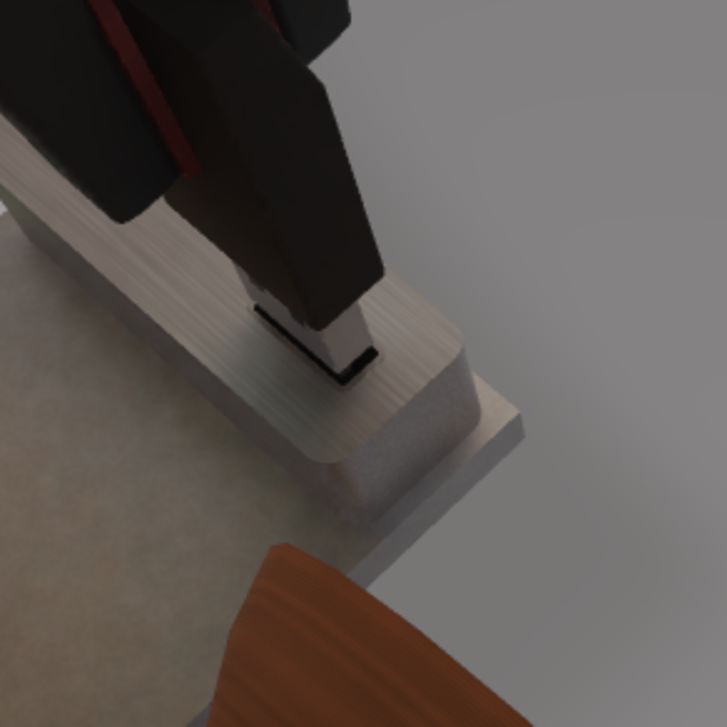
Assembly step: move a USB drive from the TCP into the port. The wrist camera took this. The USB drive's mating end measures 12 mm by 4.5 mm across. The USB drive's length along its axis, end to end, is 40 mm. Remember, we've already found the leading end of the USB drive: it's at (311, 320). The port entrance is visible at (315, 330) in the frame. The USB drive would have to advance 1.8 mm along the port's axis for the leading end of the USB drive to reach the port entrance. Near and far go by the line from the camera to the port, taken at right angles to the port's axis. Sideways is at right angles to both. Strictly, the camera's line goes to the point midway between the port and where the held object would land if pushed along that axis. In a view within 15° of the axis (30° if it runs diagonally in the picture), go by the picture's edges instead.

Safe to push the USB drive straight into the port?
Yes. It's lined up and straight, so push it straight in.
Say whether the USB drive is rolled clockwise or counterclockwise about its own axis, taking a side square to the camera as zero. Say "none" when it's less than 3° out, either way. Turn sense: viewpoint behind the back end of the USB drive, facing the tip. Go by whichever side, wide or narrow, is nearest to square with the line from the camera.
counterclockwise
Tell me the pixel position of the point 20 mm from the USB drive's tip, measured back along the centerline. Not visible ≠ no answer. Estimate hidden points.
(248, 176)
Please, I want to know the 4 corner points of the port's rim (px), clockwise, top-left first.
(251, 308), (289, 275), (381, 353), (343, 387)
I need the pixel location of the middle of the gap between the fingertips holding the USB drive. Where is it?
(210, 101)
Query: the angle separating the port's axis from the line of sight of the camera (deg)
34°
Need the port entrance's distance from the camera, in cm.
13.8 cm
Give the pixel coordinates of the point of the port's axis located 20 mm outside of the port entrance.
(255, 192)
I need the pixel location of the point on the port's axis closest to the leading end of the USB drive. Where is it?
(311, 320)
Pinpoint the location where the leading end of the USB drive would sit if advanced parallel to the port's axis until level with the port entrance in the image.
(315, 330)
